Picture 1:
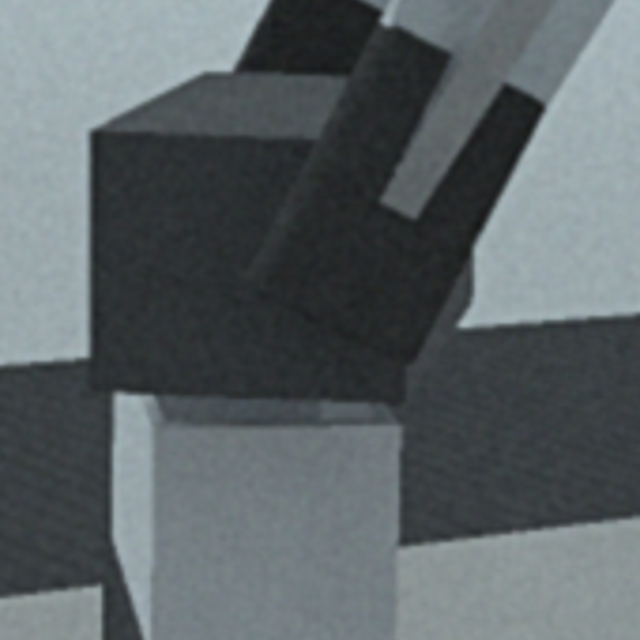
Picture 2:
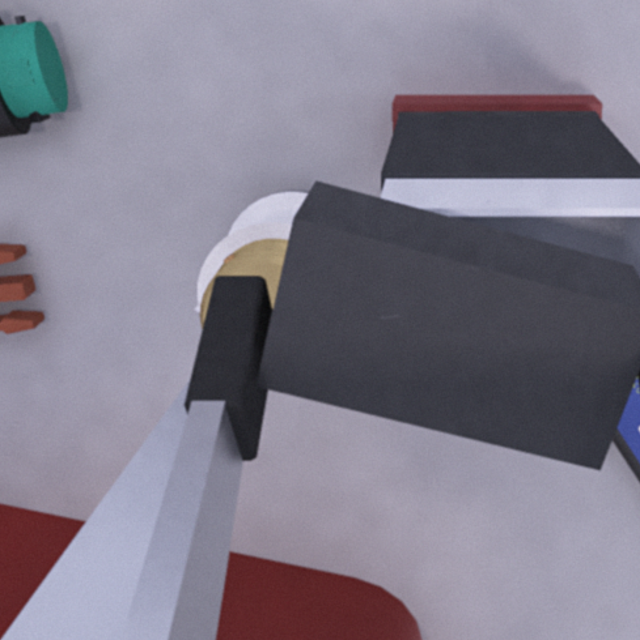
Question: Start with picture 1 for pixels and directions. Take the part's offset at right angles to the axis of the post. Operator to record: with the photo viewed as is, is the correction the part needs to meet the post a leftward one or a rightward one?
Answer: Leftward

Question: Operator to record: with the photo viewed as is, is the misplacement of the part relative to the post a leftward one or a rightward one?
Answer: Rightward

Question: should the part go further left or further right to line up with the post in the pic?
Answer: further left

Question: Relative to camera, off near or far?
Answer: Near
